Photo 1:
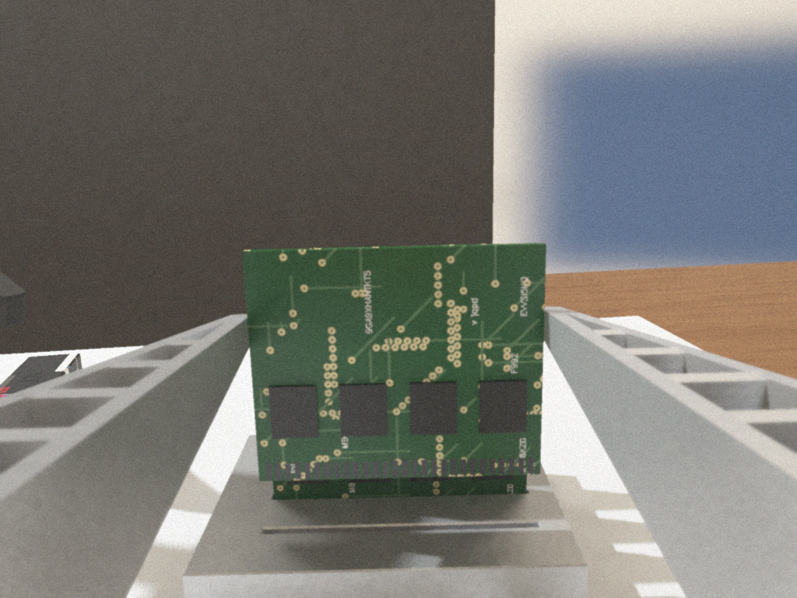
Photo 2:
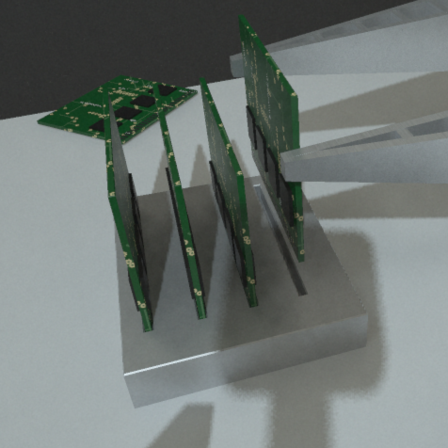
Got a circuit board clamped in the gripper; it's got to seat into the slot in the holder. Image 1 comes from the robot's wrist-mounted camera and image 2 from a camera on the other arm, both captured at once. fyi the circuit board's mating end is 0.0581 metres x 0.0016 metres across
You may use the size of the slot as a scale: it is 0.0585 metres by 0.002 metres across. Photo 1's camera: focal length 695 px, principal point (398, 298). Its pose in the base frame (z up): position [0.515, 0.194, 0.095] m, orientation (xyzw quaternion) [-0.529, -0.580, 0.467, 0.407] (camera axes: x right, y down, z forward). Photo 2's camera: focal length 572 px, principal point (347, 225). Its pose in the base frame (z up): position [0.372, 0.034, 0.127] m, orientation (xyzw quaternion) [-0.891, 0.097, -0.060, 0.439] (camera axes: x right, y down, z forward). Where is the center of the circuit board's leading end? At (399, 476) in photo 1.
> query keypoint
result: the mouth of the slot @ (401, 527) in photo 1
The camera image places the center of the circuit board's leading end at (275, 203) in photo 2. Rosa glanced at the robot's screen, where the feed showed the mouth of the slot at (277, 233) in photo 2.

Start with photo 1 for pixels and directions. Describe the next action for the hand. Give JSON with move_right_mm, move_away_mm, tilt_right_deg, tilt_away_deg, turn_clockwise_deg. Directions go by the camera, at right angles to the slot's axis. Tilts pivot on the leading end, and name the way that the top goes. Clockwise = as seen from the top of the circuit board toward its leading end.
{"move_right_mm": 0.0, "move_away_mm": 0.0, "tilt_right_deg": 0, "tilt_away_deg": 0, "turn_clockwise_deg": 0}
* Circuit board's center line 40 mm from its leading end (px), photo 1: (395, 288)
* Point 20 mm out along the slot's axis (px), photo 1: (399, 439)
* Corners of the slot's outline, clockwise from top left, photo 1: (265, 527), (535, 521), (537, 526), (264, 533)
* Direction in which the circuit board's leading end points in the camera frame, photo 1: [0.02, 0.97, 0.23]
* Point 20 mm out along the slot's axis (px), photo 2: (273, 180)
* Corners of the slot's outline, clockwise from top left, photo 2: (254, 186), (260, 185), (306, 292), (299, 294)
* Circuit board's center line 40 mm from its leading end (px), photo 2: (265, 79)
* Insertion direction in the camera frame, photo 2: [-0.02, 0.79, 0.61]
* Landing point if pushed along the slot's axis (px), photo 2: (277, 233)
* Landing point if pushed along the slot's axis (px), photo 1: (401, 527)
